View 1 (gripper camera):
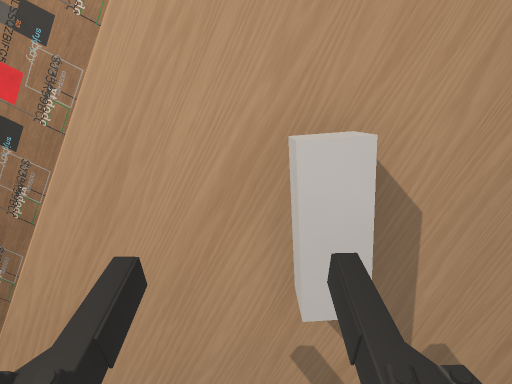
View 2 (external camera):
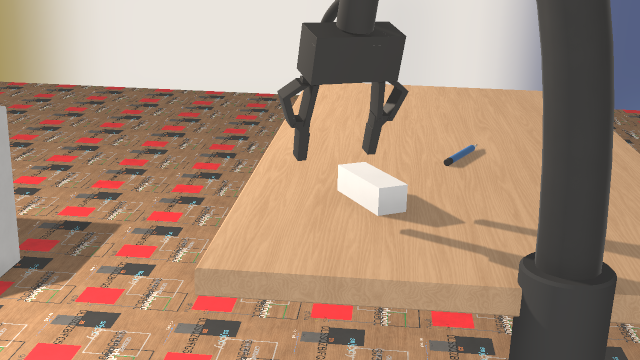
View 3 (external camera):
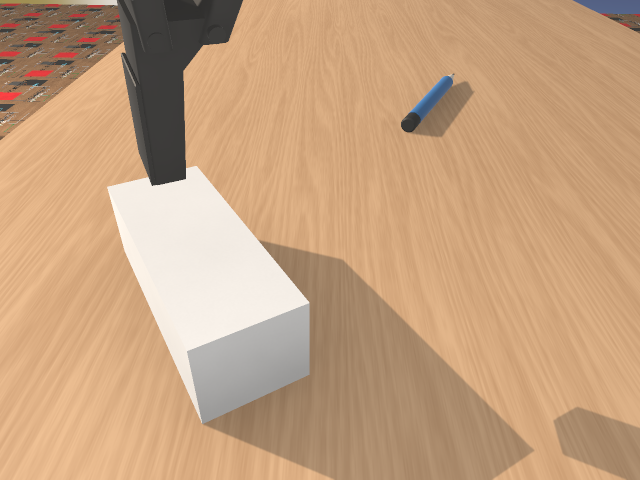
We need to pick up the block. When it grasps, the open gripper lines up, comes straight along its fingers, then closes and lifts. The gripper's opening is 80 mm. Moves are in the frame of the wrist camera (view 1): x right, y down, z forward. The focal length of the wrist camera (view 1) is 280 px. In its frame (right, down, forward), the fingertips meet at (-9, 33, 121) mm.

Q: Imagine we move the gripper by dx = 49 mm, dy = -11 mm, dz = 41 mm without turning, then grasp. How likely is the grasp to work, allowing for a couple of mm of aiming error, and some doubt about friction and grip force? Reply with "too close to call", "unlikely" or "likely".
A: likely
